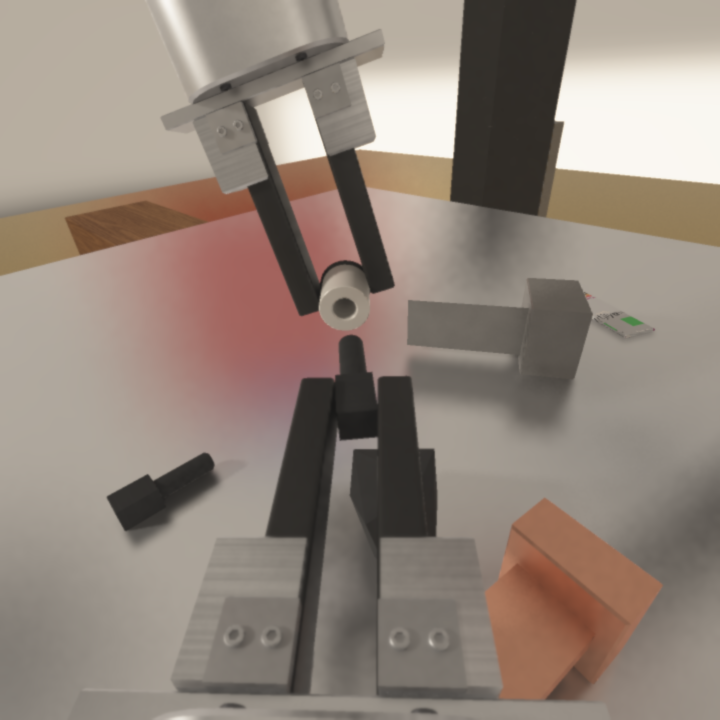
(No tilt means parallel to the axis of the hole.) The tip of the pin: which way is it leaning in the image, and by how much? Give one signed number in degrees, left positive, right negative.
4°
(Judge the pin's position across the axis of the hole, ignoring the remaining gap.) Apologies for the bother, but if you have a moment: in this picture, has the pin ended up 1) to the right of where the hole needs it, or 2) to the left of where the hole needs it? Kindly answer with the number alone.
1
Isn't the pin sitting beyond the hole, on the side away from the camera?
Yes
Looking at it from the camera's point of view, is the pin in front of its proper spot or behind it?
behind
